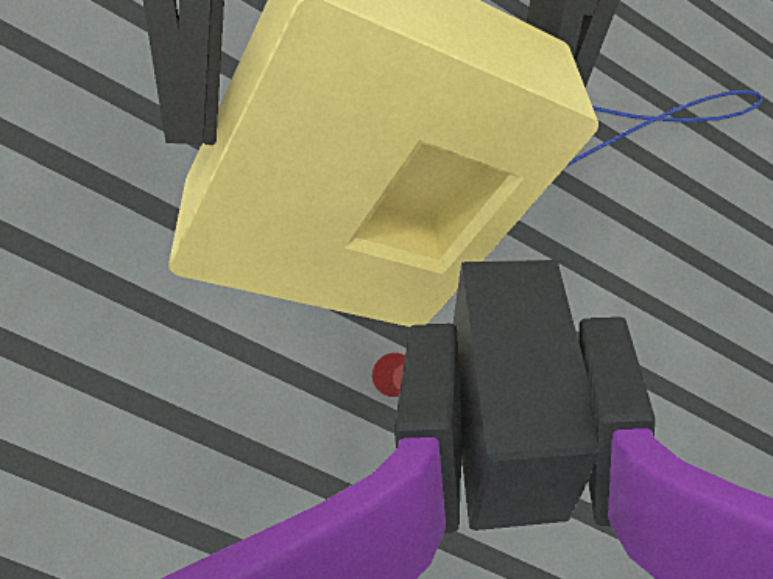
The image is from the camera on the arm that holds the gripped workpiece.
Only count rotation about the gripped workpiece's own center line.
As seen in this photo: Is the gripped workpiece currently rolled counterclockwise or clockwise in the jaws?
clockwise
